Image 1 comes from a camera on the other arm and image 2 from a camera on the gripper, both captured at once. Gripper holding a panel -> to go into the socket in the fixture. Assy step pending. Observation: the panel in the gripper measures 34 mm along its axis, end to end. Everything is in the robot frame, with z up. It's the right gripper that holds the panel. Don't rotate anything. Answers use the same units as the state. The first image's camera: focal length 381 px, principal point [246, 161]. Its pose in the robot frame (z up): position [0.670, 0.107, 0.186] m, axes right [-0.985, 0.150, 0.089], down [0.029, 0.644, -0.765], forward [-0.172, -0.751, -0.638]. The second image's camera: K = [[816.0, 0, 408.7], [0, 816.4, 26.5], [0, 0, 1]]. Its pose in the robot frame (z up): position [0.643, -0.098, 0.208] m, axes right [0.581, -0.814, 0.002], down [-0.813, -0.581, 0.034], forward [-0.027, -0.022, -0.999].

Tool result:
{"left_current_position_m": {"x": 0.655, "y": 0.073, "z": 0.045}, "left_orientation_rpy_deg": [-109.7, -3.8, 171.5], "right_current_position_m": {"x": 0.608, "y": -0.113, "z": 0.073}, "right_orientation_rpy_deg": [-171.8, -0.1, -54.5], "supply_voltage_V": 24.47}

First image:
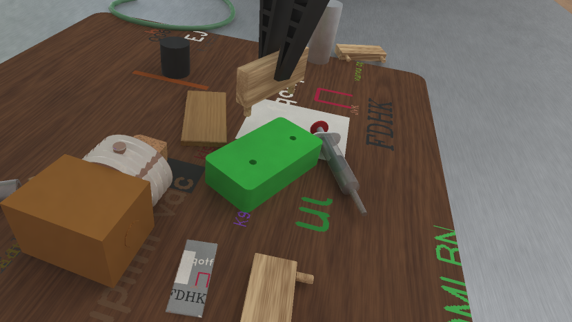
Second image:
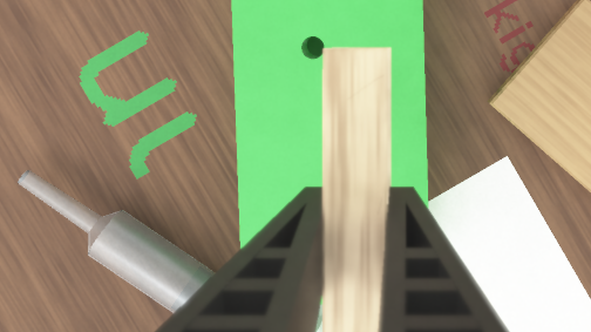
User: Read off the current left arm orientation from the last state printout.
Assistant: [-109.7, -3.8, 171.5]

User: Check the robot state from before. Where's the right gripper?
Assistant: {"x": 0.608, "y": -0.113, "z": 0.073}

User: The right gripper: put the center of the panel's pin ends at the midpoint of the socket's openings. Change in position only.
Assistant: {"x": -0.004, "y": 0.013, "z": -0.030}
